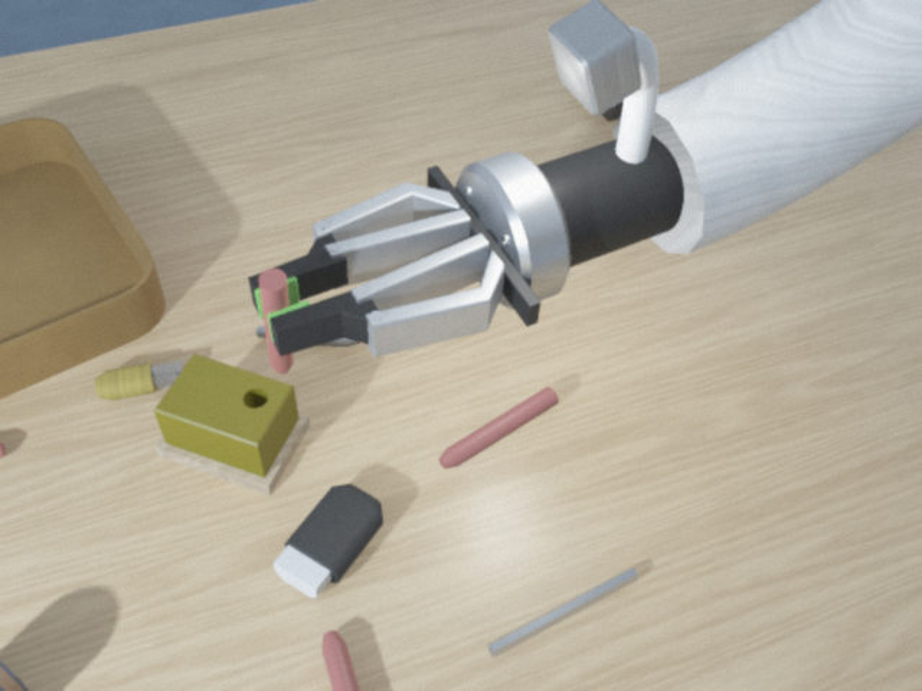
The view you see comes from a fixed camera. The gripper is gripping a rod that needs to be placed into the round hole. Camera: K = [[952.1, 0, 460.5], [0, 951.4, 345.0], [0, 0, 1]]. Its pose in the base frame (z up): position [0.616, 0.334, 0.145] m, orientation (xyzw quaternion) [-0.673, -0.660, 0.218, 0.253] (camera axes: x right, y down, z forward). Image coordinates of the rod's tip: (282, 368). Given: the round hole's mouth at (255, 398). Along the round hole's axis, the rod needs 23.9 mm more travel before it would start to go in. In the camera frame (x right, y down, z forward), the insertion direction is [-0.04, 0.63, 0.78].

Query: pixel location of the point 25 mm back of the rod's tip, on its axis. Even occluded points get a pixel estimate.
(279, 340)
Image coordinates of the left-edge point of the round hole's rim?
(243, 400)
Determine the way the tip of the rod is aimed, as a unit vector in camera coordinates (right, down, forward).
[-0.11, 0.51, 0.86]
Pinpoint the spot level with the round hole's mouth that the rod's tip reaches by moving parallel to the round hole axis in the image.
(287, 399)
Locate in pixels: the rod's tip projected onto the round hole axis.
(248, 367)
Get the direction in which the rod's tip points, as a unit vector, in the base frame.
[-0.15, -0.06, -0.99]
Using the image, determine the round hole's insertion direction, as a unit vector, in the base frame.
[0.00, 0.00, -1.00]
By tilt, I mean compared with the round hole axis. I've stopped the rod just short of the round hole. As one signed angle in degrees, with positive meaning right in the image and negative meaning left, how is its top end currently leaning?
2°
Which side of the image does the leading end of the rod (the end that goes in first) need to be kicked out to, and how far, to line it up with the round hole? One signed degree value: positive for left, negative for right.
-2°
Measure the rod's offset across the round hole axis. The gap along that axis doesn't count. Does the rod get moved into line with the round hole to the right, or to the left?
left
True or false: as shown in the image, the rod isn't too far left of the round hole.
True
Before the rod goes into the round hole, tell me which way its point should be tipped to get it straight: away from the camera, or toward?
Toward
